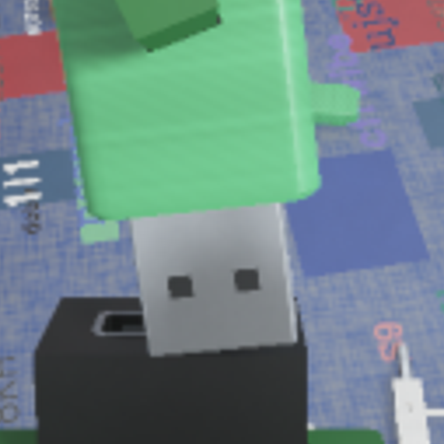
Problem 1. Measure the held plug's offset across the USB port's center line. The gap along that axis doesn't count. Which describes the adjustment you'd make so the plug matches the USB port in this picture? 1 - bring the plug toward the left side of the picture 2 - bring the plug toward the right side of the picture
1
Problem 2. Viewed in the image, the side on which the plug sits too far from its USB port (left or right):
Right
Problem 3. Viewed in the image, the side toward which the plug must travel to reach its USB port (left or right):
Left
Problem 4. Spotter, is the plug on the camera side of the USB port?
Yes
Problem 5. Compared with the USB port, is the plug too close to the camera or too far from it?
Too close
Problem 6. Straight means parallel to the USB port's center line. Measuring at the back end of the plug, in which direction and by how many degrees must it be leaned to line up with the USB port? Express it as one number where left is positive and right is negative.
-7°
